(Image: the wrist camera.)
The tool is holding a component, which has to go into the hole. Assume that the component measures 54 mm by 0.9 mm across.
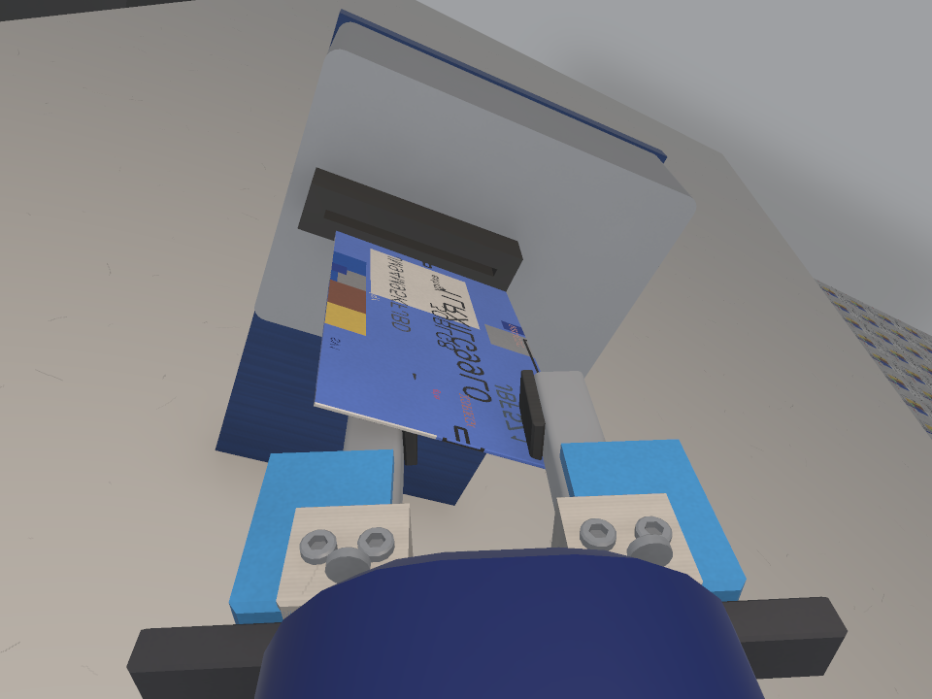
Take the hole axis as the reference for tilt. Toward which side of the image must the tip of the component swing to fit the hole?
Right

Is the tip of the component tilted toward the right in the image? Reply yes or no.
no

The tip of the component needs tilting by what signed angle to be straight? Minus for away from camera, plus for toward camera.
+6°

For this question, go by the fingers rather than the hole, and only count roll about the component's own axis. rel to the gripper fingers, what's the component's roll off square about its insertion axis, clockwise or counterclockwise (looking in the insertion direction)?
clockwise

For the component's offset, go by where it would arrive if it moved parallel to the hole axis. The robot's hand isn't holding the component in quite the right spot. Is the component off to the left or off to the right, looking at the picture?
It's off to the right.
